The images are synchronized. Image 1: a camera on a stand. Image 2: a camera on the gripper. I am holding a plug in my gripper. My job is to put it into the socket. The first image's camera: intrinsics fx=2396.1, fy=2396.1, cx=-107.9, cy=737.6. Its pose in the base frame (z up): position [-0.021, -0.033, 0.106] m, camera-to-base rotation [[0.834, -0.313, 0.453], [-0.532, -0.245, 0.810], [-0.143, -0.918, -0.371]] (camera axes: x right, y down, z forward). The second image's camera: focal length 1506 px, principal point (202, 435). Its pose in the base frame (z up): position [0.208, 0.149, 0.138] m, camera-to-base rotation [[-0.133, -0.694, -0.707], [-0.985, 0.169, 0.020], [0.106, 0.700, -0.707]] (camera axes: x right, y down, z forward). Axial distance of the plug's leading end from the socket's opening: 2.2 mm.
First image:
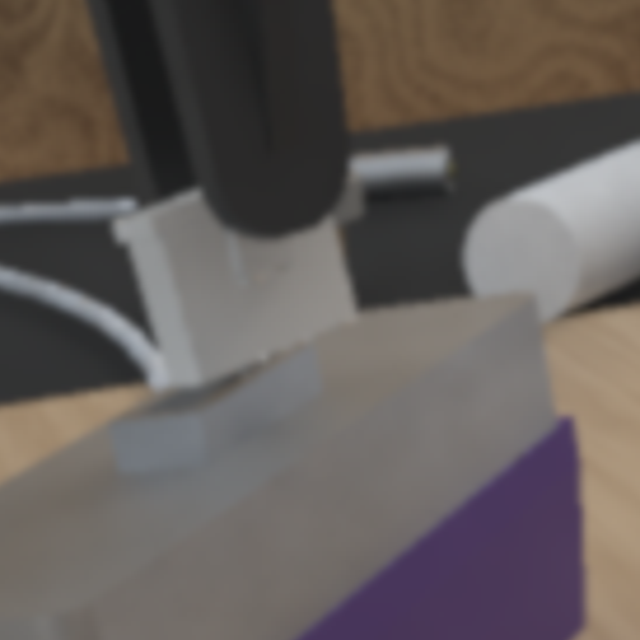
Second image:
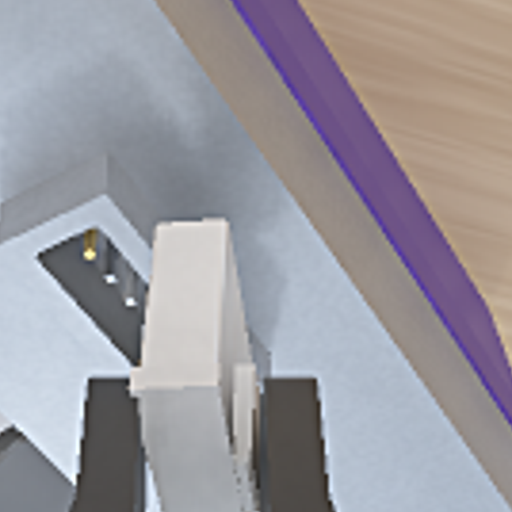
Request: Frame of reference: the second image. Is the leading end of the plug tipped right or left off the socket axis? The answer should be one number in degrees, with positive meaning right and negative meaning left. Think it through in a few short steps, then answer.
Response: Leading end at (210, 317)
10 mm back along its center line: (203, 414)
If it were straight, that would be at (211, 410)
The difference has a component of 7.9 px left
At about 13.42 px/mm, that's 7.9 / 13.42 = 0.6 mm
Its tail end leans asin(0.6 / 10) = 3° that way, so its leading end points right
So: 3
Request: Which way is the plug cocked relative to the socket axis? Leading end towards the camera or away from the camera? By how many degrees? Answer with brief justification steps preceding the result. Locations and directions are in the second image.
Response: If it were straight, the plug would be seen about 44° from end-on
It's seen about 46° from end-on
Its tail end leans 46 - 44 = 2° away from the camera, so its leading end points towards the camera
So: Towards, 2°
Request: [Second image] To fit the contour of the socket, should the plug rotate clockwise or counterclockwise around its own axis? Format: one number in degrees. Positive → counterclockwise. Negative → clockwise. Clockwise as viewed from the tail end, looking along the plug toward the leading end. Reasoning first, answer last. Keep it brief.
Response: Across its leading end, its midline runs from (176, 319) to (245, 315)
Matched to the socket, that would run from (180, 328) to (240, 306)
So it's rolled about 23° clockwise
So: 23
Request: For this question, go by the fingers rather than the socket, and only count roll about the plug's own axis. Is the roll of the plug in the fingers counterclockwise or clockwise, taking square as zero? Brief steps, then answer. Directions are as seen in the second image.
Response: Across its leading end, its midline runs from (176, 319) to (245, 315)
Square in the fingers, that would run from (175, 316) to (245, 319)
So it's rolled about 8° counterclockwise
So: Counterclockwise
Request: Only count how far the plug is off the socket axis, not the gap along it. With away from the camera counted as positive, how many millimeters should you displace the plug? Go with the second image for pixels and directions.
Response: 3.3 mm
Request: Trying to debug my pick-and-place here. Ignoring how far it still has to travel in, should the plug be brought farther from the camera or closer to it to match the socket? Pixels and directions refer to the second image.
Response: Farther
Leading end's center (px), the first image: (265, 354)
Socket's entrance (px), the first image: (213, 381)
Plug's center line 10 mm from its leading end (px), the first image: (238, 256)
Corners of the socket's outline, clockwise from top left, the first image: (136, 414), (235, 356), (286, 350), (189, 408)
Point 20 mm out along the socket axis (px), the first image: (172, 186)
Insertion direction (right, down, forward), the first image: [0.24, 0.92, 0.30]
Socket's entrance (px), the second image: (140, 326)
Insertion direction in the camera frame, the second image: [0.00, -0.75, 0.67]
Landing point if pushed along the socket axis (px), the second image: (210, 298)
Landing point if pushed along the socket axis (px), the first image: (269, 375)
